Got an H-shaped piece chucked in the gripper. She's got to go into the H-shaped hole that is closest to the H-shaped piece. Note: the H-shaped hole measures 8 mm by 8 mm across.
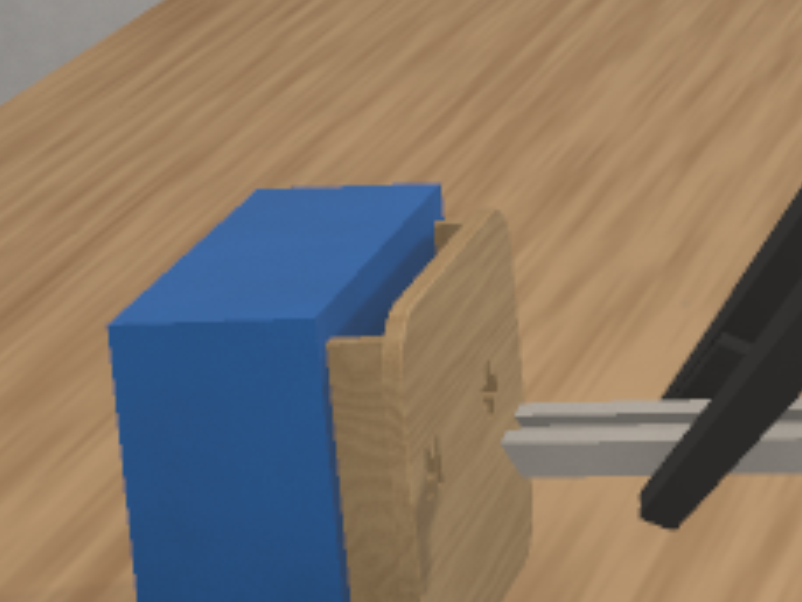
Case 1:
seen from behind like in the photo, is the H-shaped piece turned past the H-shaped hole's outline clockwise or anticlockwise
anticlockwise
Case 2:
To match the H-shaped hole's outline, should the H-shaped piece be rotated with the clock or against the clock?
with
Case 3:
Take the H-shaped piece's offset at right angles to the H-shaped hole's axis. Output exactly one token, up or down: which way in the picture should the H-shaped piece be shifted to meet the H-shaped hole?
down
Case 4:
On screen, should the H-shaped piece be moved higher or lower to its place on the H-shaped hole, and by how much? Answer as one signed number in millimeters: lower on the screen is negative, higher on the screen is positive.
-3.5 mm
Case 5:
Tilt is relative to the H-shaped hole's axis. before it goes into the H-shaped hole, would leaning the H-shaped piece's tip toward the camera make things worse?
no
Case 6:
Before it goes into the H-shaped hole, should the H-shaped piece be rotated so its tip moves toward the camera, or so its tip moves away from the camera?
It should be rotated so its tip moves toward the camera.
